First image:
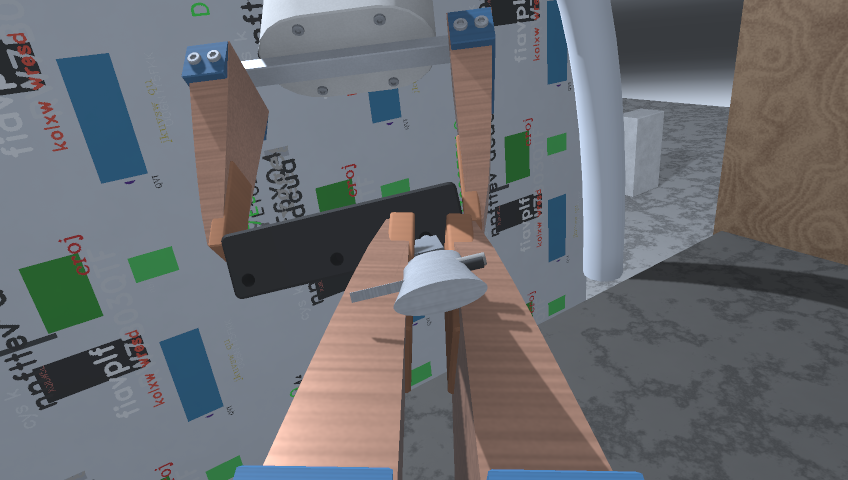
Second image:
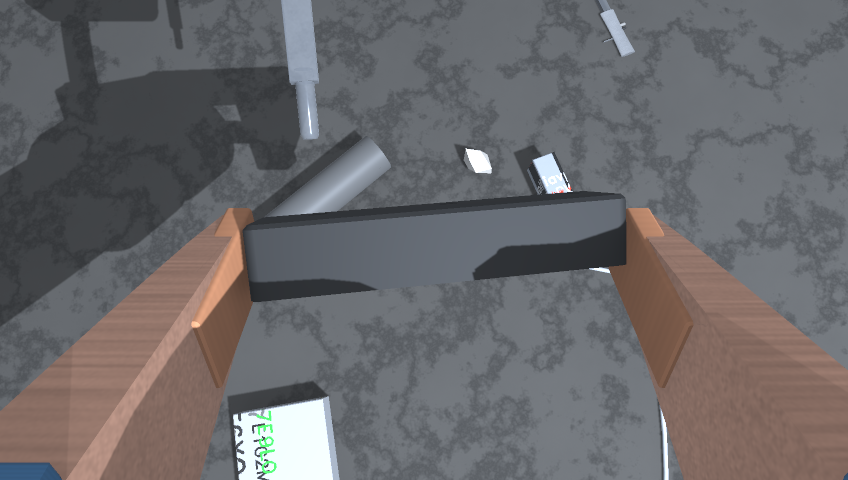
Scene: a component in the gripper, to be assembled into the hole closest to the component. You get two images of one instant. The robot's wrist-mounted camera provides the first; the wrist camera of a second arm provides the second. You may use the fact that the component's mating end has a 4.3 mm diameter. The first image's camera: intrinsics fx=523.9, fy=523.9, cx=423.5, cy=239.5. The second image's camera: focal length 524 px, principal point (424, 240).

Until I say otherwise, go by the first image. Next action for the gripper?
It's lined up and straight, so push it straight in.
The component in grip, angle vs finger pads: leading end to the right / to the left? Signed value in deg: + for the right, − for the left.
0.0
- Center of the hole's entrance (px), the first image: (425, 238)
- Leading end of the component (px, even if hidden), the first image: (426, 241)
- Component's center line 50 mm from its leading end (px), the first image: (430, 258)
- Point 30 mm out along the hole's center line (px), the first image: (427, 244)
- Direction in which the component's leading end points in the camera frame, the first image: [-0.01, -0.07, 1.00]
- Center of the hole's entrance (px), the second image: (318, 214)
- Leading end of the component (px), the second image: (310, 138)
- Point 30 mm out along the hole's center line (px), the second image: (304, 85)
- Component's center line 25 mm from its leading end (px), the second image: (299, 27)
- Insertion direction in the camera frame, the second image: [0.07, 0.99, 0.13]
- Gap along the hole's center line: 17.8 mm
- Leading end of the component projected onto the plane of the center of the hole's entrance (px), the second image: (318, 214)
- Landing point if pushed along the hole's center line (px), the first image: (425, 238)
